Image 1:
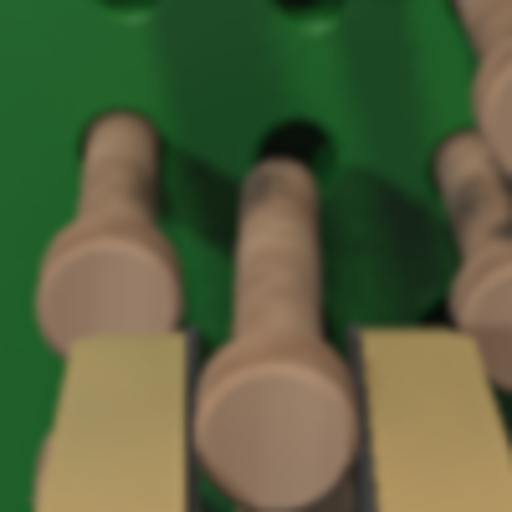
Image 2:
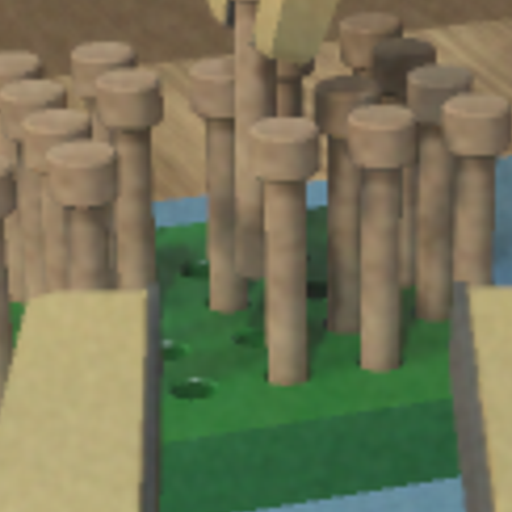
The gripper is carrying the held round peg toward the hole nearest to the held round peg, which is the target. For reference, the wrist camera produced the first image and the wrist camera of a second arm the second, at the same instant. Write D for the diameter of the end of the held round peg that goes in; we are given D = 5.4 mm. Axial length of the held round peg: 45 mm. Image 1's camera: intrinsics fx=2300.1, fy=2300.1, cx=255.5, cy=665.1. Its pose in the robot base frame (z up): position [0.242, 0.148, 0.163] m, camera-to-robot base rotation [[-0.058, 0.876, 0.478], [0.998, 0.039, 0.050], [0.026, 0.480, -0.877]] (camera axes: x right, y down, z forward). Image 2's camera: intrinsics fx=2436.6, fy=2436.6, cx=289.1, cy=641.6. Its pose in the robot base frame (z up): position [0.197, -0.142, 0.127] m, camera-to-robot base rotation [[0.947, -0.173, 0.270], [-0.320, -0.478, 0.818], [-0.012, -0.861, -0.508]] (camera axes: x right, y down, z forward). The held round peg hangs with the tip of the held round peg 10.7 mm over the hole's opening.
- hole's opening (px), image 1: (298, 162)
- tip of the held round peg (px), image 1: (279, 196)
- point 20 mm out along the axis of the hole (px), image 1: (310, 246)
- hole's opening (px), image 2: (257, 337)
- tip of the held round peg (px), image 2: (256, 270)
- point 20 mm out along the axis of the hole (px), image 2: (254, 200)
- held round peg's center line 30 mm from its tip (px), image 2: (255, 57)
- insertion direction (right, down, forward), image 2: [0.01, 0.86, 0.51]
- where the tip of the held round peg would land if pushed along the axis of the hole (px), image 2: (257, 342)
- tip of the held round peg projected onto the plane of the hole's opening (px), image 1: (274, 154)

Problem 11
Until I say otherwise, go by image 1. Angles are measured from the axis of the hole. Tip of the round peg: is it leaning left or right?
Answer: Right.

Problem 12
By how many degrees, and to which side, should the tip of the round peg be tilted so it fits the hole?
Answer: 2° to the left

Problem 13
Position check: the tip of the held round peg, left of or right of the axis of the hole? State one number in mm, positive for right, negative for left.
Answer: -1.7

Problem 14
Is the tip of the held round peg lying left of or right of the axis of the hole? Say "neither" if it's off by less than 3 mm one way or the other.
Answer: neither

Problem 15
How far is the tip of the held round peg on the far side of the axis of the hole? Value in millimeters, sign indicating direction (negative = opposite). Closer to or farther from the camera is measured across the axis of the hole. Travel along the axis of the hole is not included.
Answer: -0.9

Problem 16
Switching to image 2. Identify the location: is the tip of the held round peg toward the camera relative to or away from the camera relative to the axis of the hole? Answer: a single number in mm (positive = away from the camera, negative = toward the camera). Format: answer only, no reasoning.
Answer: -1.9

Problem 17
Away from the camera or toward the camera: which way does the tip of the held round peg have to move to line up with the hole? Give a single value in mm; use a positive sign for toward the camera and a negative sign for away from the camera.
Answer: -1.9
